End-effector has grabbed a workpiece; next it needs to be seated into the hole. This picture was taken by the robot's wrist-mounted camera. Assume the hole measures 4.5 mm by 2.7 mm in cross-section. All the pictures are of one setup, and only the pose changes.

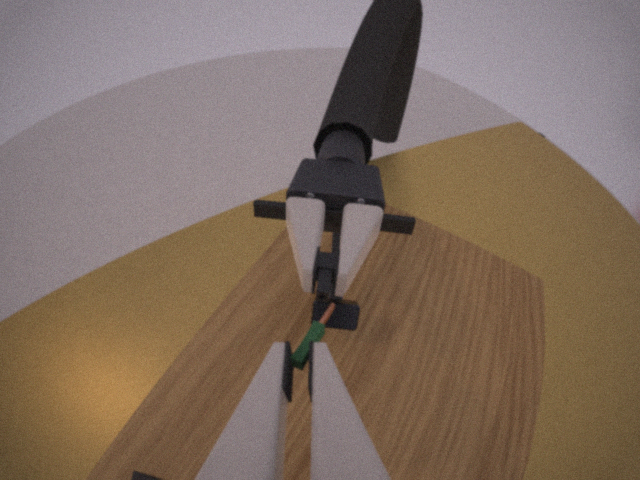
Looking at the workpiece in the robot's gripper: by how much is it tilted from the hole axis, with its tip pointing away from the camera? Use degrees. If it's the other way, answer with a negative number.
1
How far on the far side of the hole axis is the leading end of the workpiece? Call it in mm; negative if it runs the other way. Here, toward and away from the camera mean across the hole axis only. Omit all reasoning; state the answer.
0
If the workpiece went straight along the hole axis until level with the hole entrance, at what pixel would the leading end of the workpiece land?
(333, 298)

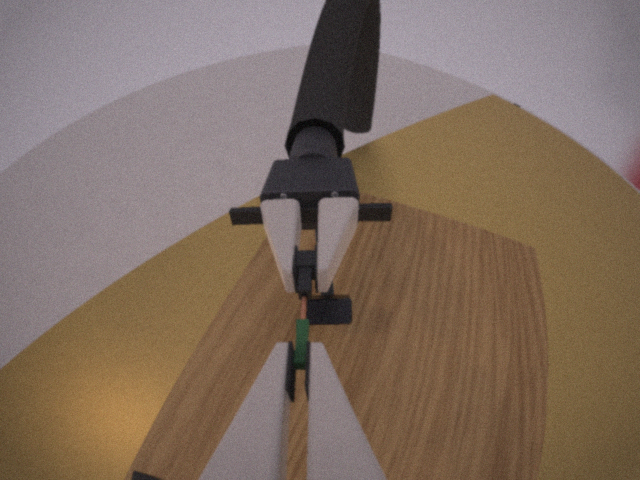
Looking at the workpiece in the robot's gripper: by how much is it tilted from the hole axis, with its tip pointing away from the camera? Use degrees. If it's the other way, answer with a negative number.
0
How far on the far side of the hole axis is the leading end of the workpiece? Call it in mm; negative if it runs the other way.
0
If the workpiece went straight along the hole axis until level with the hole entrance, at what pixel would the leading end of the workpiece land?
(304, 295)

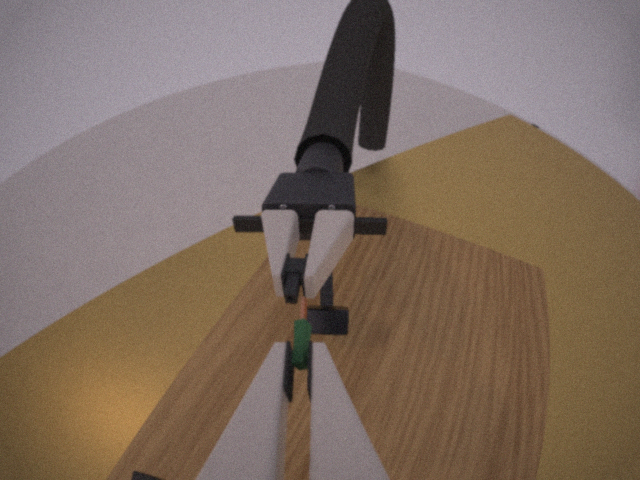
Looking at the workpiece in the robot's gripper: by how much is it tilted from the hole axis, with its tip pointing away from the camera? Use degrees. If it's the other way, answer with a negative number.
-2
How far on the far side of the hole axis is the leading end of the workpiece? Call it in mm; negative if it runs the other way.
-8
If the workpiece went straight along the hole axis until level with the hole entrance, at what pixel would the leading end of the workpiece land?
(305, 290)

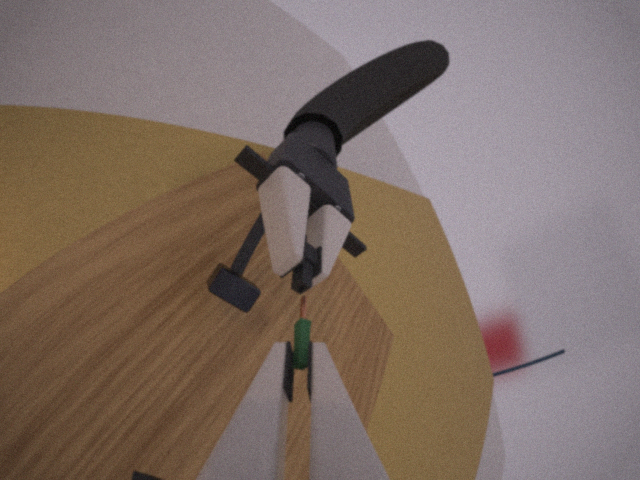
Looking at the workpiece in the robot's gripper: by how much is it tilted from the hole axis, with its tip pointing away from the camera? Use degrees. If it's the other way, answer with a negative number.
-2
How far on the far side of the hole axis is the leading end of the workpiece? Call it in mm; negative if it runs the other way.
5
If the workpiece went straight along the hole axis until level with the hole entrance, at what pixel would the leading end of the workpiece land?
(303, 295)

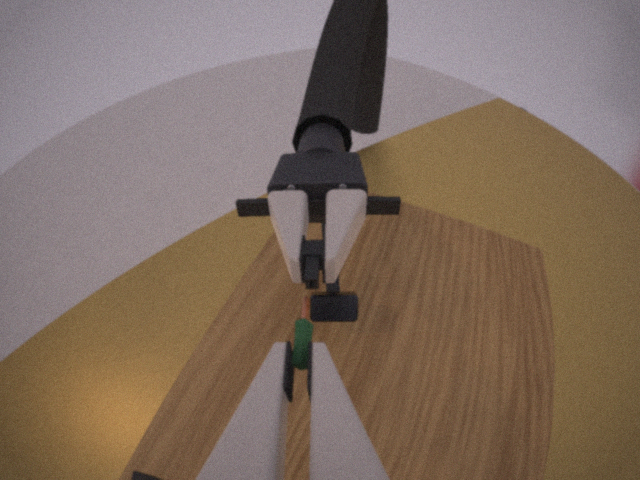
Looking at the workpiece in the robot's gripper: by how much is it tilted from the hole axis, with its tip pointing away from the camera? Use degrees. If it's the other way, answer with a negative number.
-2
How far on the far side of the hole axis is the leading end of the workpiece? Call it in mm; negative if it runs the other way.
6
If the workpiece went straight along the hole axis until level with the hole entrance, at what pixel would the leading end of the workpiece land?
(307, 292)

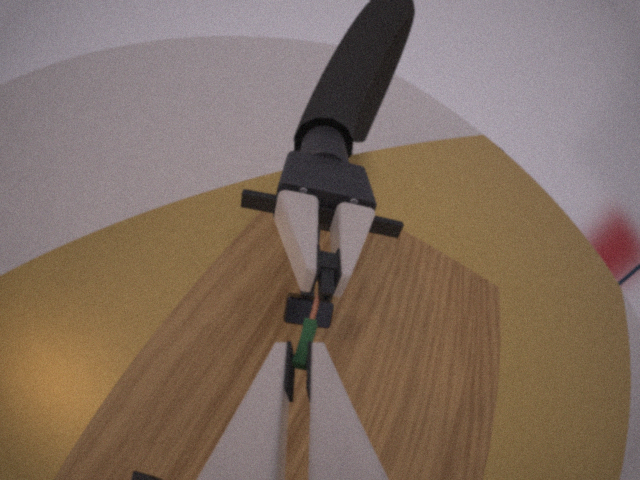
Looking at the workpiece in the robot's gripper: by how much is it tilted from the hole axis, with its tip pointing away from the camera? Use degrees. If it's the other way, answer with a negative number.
-4
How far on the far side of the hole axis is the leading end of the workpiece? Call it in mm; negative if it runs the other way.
-1
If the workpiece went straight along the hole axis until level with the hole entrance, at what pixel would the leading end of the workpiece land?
(317, 296)

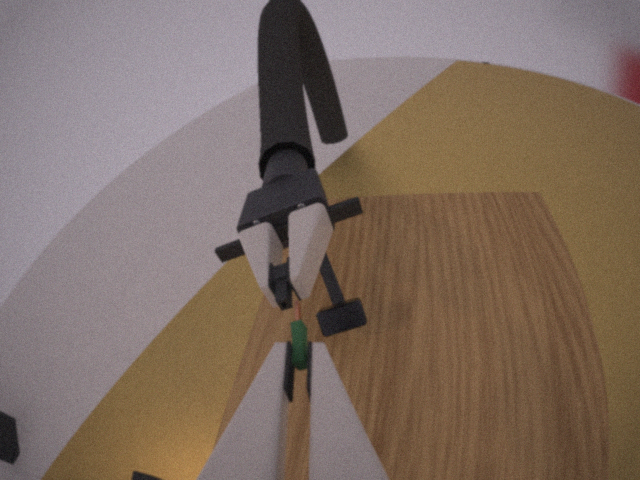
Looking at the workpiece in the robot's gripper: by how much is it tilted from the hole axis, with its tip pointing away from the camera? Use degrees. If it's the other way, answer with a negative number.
0
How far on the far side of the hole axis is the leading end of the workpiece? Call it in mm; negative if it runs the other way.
-5
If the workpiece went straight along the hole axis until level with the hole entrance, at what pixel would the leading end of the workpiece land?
(297, 297)

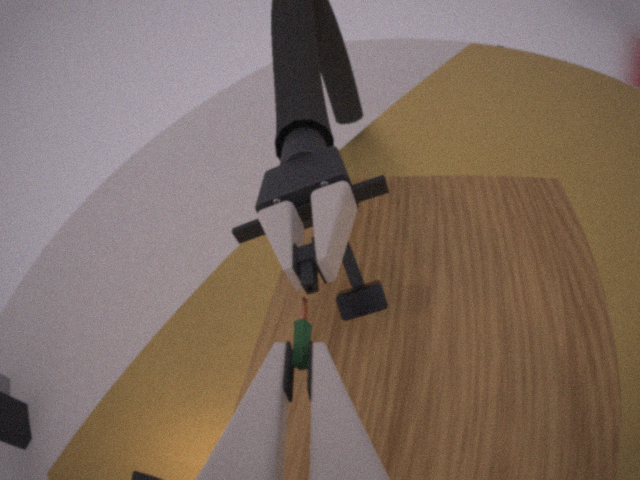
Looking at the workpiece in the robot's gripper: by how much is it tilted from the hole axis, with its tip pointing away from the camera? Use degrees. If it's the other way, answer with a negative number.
-1
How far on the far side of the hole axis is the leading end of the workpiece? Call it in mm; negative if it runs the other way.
4
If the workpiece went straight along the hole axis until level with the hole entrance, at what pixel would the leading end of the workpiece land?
(304, 295)
